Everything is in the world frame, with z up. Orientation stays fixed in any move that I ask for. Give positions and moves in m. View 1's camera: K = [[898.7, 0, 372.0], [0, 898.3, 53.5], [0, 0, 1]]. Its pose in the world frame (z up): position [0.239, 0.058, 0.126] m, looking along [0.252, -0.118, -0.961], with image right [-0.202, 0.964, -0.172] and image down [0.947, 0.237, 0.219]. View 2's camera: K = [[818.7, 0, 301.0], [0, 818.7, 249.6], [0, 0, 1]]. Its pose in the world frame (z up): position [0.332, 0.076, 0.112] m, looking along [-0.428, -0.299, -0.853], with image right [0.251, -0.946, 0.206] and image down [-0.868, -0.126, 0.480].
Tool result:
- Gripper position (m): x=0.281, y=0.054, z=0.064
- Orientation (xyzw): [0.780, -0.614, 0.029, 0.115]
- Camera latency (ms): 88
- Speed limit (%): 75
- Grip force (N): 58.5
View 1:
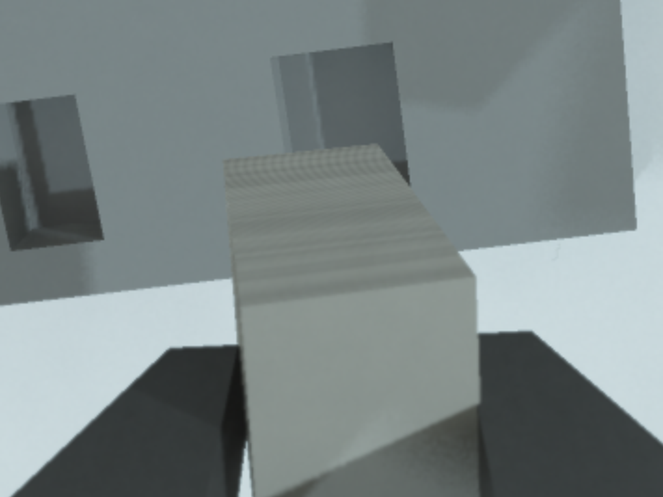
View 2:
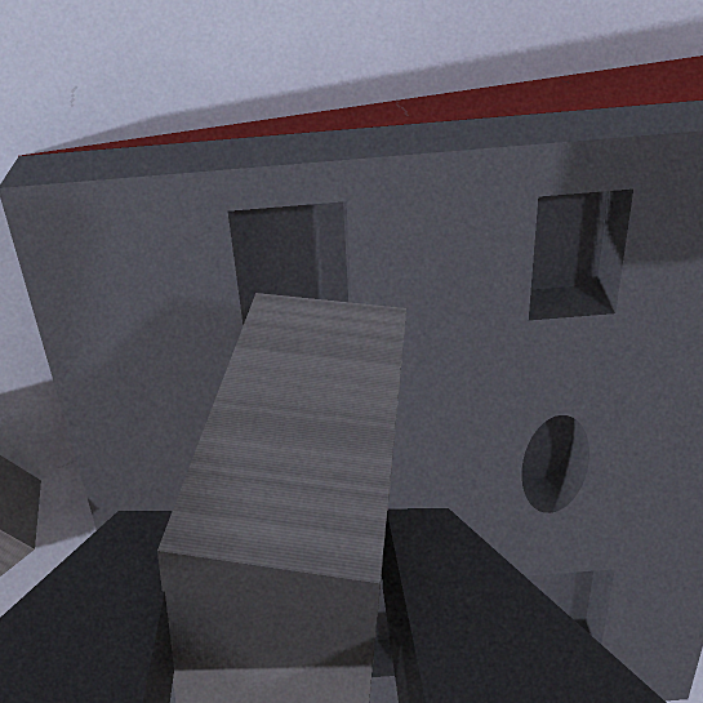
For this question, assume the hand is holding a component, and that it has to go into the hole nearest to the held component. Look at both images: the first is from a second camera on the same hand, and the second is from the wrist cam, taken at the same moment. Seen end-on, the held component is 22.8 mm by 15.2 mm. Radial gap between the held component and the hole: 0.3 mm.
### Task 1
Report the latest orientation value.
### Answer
[0.780, -0.614, 0.029, 0.115]
